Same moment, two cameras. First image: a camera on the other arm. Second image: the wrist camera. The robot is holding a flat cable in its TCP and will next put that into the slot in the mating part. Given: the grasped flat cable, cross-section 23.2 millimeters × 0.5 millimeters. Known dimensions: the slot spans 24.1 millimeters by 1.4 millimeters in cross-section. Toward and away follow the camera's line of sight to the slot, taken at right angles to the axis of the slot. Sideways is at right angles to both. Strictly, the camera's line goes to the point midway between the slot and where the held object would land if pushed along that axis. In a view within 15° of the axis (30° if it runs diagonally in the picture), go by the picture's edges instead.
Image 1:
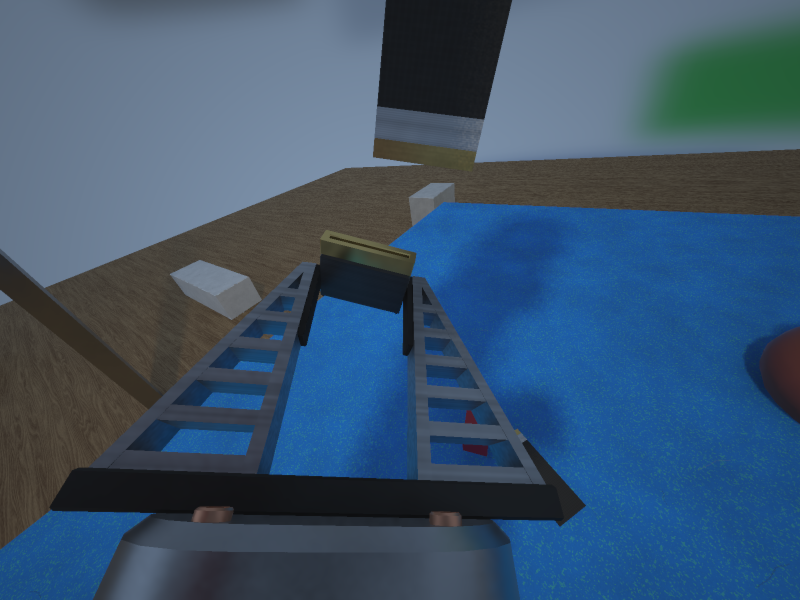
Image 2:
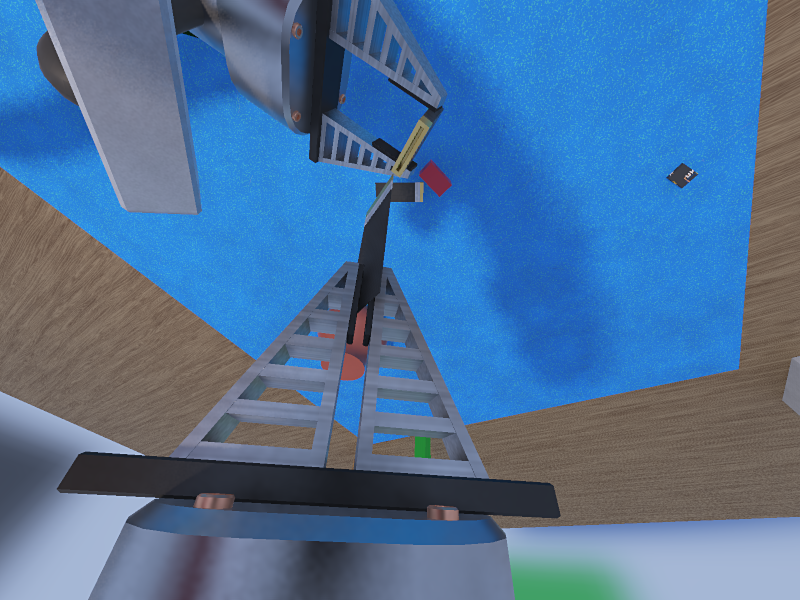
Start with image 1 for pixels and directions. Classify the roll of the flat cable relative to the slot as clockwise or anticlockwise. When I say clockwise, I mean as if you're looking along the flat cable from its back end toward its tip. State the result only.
clockwise
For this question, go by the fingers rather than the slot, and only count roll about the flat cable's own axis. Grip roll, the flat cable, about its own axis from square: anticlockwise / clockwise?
clockwise
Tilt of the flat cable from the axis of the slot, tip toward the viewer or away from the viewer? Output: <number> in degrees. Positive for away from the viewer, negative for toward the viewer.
-18
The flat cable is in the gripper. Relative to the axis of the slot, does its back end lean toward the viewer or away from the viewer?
away
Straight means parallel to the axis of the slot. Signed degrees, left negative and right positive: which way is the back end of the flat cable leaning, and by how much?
-5°
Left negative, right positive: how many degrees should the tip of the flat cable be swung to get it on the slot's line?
-5°
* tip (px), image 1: (421, 164)
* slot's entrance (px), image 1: (369, 246)
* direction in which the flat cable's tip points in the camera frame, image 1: [-0.13, 0.89, 0.44]
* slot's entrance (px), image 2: (408, 151)
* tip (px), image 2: (379, 194)
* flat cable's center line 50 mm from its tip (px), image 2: (364, 288)
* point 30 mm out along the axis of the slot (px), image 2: (382, 184)
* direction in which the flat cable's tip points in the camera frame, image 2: [0.06, -0.83, 0.56]
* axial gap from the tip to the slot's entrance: 26 mm
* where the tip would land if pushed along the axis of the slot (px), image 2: (400, 166)
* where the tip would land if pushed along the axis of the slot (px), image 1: (399, 252)
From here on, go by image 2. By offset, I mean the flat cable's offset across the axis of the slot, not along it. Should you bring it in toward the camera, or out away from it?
In toward the camera
